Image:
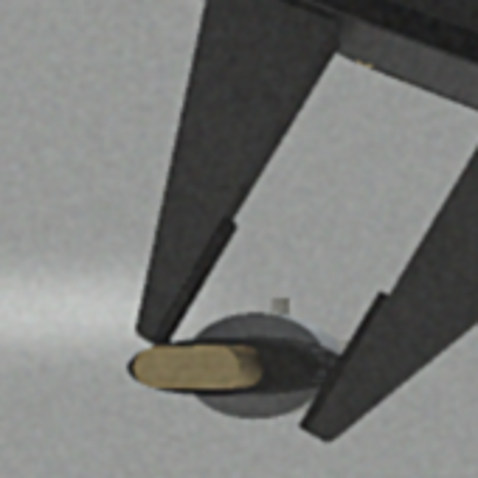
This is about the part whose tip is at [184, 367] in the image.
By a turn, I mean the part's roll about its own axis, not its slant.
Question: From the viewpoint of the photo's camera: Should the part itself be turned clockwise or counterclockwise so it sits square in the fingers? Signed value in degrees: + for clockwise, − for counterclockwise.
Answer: 29
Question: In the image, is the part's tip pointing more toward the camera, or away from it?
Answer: toward
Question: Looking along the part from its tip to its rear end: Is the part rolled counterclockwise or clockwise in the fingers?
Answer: counterclockwise
